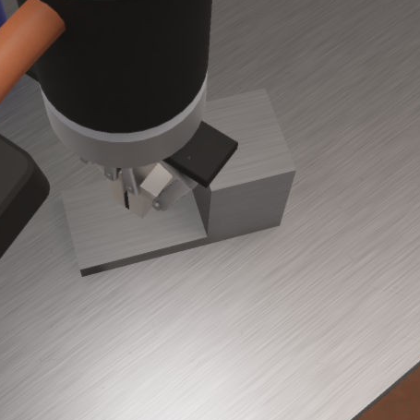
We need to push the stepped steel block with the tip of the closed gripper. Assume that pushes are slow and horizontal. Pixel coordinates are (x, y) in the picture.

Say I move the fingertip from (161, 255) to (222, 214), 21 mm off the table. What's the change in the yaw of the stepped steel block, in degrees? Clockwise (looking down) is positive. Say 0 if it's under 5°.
-23
